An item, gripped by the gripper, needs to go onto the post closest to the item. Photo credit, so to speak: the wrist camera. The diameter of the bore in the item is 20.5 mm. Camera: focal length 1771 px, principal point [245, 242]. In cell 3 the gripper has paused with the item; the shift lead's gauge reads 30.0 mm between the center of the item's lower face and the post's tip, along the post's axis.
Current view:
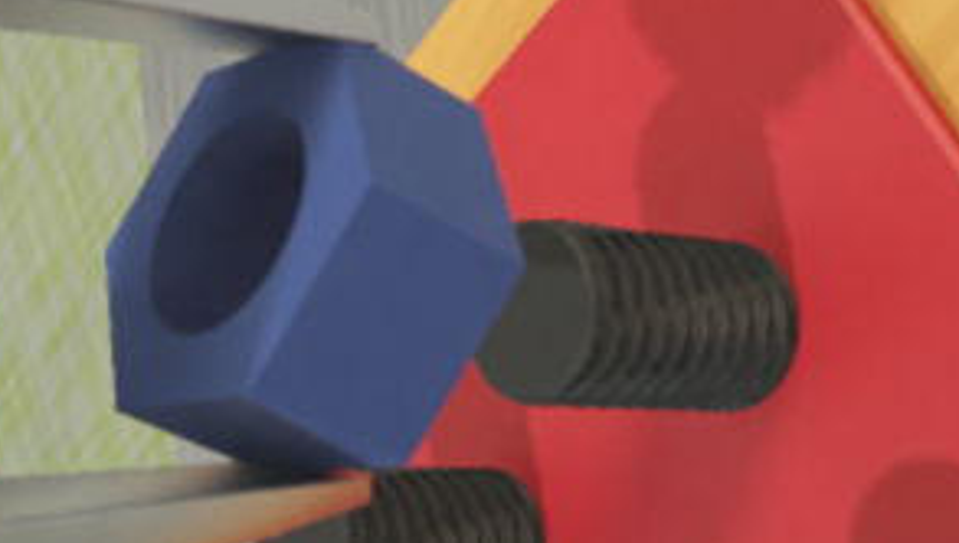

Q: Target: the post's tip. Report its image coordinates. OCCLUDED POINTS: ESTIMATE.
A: [524, 310]

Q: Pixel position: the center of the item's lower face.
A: [375, 295]

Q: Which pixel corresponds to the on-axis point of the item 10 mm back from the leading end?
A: [288, 252]

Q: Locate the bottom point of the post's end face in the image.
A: [517, 398]

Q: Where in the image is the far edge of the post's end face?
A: [466, 305]

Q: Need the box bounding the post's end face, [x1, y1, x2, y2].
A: [465, 223, 588, 398]

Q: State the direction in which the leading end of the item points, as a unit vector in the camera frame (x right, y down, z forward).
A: [0.77, 0.38, 0.51]

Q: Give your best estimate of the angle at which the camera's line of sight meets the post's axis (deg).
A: 47

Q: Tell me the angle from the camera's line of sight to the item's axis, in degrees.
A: 55

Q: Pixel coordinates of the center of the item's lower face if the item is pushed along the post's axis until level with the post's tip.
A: [617, 314]

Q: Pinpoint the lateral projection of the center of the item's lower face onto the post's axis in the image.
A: [288, 291]

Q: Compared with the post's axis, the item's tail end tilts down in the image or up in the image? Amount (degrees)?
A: 18° up

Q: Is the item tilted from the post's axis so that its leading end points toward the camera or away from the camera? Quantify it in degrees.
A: 1° toward

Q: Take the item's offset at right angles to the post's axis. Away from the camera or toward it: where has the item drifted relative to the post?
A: Toward it

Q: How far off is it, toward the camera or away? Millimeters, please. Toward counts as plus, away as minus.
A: +13 mm
